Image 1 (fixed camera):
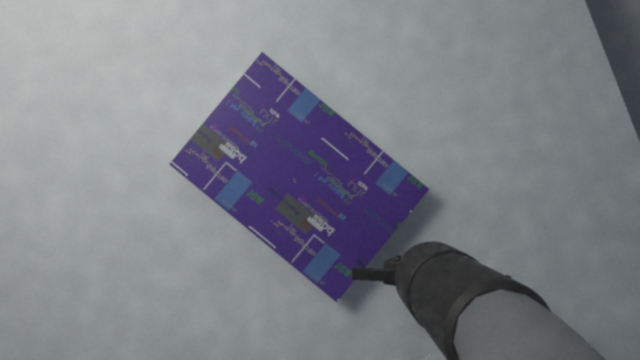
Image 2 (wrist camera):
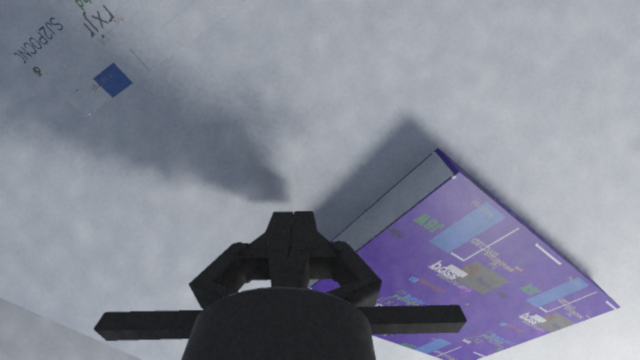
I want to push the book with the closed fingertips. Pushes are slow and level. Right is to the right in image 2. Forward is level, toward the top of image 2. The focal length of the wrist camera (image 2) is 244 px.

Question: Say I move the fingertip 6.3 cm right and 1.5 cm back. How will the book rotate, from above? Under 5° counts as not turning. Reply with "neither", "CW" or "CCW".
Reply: CW

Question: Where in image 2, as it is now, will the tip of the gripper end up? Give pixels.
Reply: [411, 239]

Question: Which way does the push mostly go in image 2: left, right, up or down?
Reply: right

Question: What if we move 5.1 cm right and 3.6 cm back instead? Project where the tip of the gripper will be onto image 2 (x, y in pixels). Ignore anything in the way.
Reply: [384, 263]

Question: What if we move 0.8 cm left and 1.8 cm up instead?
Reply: [273, 252]
